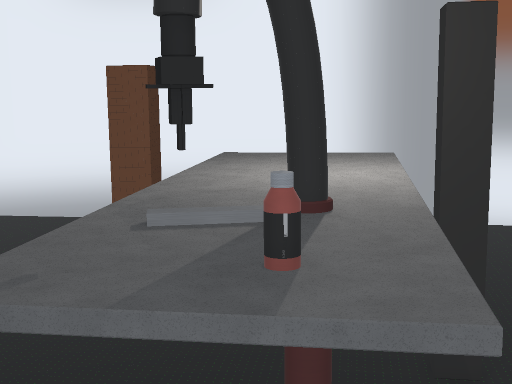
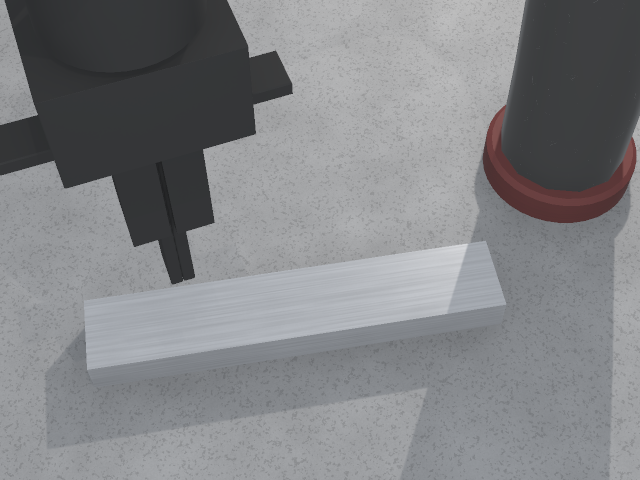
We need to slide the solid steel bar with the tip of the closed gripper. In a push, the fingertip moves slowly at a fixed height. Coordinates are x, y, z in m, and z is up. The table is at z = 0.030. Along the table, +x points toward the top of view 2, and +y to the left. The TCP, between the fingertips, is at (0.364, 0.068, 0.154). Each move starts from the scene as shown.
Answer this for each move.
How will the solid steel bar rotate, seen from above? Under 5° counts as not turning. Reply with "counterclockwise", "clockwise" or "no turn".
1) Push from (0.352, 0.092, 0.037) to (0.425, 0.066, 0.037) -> clockwise
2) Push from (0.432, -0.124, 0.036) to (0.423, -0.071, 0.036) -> no turn
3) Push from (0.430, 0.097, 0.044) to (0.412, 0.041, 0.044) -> counterclockwise
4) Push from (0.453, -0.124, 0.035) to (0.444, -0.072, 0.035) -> no turn
